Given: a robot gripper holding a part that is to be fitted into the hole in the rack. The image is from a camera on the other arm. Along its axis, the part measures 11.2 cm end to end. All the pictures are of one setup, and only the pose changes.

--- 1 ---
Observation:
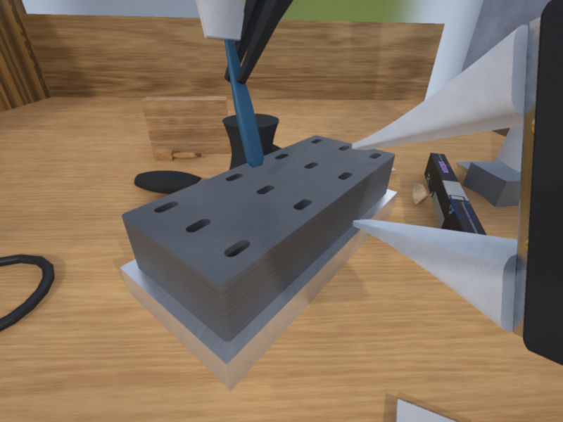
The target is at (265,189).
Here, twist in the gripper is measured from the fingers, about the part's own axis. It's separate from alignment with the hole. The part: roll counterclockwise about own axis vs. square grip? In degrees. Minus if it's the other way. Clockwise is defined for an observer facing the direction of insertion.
-4
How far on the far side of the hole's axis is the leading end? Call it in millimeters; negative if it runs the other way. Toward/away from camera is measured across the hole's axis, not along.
6

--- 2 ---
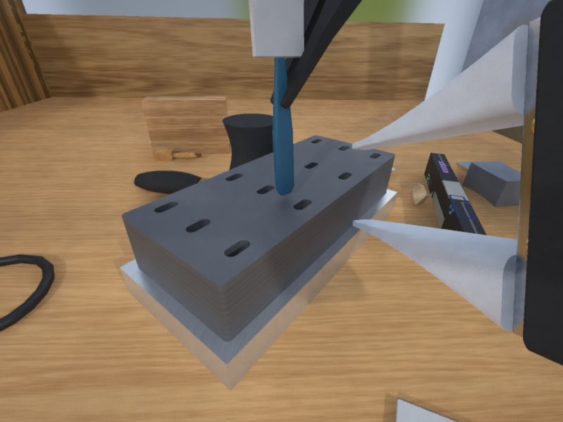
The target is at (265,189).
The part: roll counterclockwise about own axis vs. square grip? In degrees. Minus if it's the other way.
-5
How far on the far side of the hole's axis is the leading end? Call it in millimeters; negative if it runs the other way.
-9
